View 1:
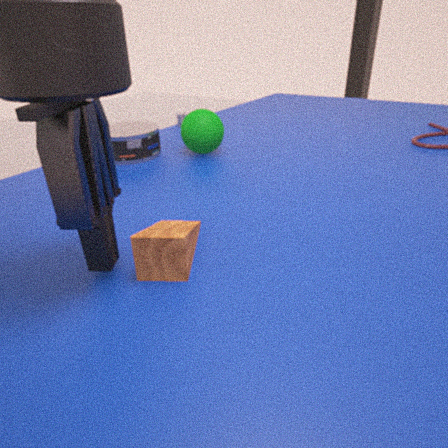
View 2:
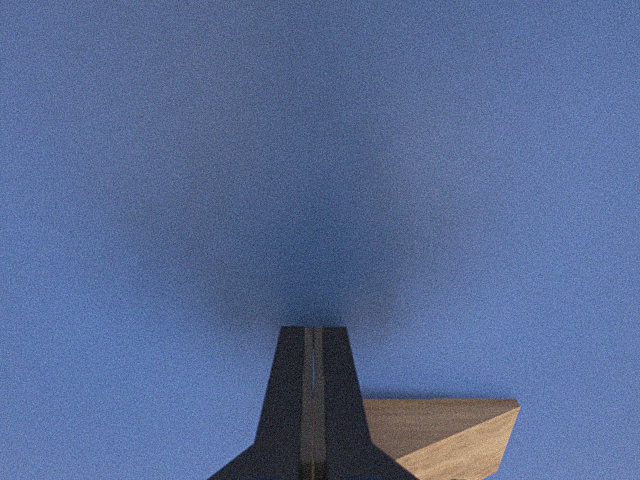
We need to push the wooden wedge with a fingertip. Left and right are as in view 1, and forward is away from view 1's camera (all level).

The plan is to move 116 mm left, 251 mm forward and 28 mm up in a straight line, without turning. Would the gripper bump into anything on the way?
No
